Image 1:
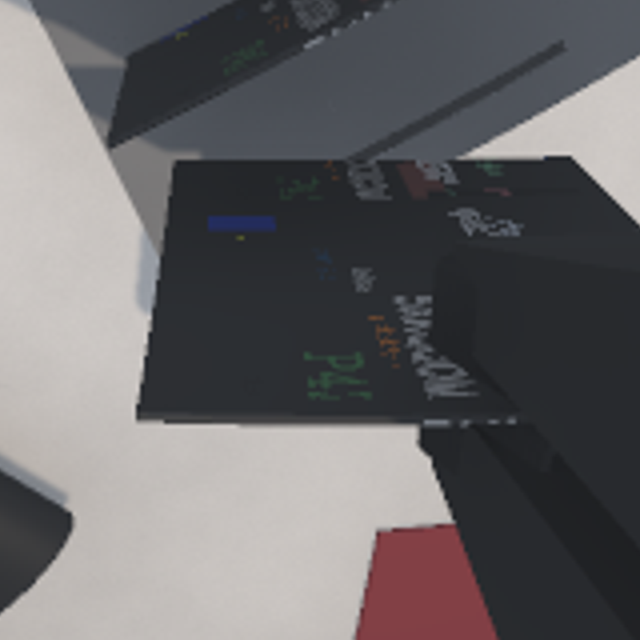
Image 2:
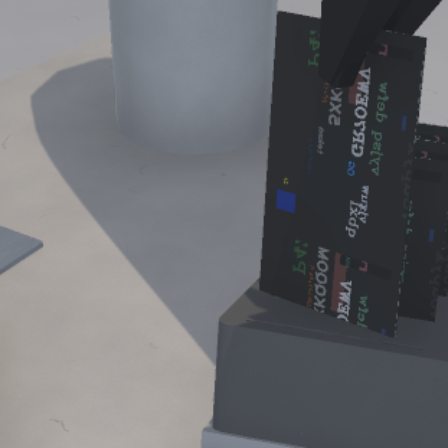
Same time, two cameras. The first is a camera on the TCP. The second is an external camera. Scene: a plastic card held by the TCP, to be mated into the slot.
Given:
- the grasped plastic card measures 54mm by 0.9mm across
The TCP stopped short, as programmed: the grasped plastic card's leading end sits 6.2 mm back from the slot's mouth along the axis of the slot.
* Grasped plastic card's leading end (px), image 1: (374, 163)
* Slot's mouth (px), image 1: (389, 142)
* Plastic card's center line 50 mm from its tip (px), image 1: (425, 278)
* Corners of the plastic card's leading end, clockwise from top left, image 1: (184, 160), (560, 156), (560, 162), (183, 166)
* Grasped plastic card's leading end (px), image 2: (324, 313)
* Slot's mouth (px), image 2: (332, 334)
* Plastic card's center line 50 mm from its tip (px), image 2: (338, 150)
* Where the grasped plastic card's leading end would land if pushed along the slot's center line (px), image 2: (323, 332)
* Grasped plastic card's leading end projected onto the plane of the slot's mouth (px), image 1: (369, 152)
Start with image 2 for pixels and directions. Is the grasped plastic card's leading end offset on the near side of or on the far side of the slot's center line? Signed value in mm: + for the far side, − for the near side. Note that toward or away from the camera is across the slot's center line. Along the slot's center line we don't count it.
0.7
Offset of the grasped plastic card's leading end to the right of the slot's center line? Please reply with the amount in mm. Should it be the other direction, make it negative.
-3.0
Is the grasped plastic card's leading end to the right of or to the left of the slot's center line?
Left
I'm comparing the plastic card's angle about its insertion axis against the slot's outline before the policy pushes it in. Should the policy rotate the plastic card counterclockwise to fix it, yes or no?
Yes.
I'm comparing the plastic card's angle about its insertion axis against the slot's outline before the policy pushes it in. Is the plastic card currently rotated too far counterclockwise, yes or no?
No.
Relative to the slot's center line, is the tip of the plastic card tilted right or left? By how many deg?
0°
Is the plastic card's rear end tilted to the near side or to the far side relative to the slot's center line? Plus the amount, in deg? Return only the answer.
Far side, 1°
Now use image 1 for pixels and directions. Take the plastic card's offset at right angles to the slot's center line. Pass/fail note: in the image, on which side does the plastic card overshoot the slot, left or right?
Left
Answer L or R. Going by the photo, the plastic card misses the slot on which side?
L
